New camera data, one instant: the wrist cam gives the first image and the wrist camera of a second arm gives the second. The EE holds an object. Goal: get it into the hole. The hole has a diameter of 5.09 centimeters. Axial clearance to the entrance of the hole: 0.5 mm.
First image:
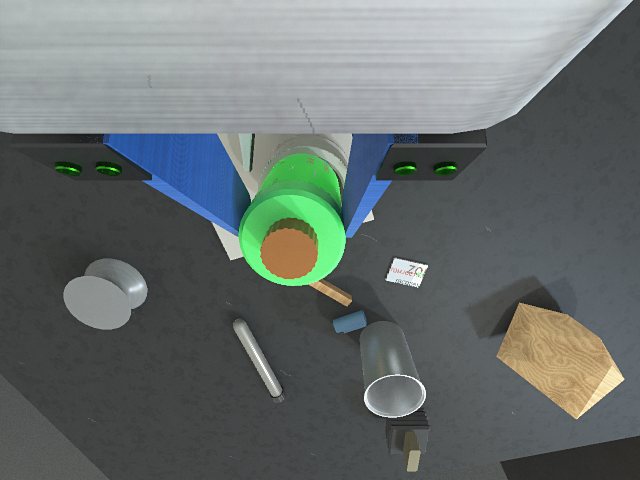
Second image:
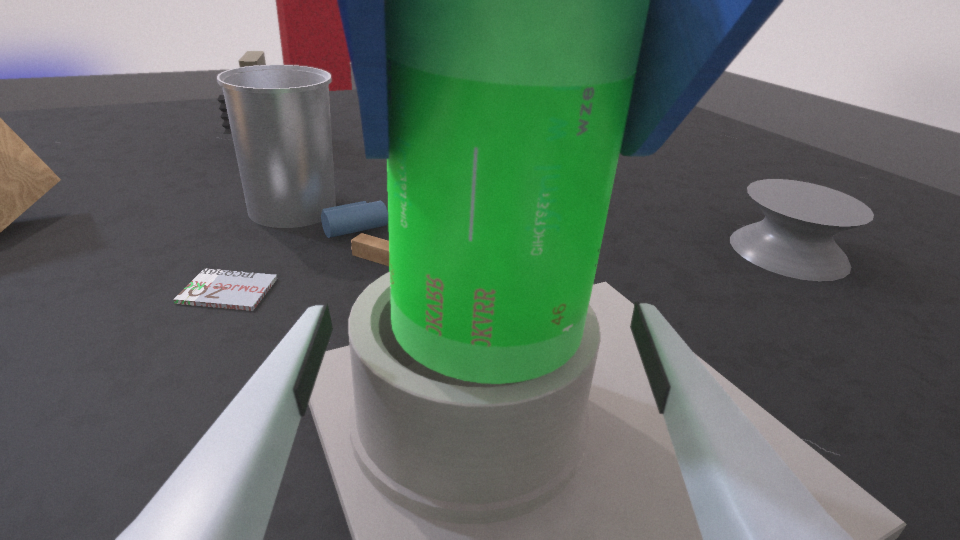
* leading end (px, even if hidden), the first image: (302, 189)
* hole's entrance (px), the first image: (306, 195)
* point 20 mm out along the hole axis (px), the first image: (305, 205)
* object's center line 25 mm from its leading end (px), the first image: (300, 201)
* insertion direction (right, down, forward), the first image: [0.01, -0.44, 0.90]
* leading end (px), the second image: (486, 323)
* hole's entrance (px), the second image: (475, 315)
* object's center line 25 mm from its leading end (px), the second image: (494, 238)
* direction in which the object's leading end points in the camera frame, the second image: [-0.07, 0.85, 0.52]
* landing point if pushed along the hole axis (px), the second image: (486, 324)
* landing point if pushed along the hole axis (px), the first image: (302, 189)
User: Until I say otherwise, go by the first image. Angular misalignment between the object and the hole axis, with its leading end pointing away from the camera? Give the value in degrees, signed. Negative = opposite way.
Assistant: 1
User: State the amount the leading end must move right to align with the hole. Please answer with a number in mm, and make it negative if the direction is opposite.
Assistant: 3.0
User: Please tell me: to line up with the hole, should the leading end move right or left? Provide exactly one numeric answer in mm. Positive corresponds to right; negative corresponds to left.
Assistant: 3.0
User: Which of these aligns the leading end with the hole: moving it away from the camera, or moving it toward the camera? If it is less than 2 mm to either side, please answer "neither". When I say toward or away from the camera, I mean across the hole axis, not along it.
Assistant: away
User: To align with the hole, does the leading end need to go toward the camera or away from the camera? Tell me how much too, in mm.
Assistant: 4.0 mm away
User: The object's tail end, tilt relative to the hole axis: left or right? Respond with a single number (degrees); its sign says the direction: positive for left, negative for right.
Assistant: 1
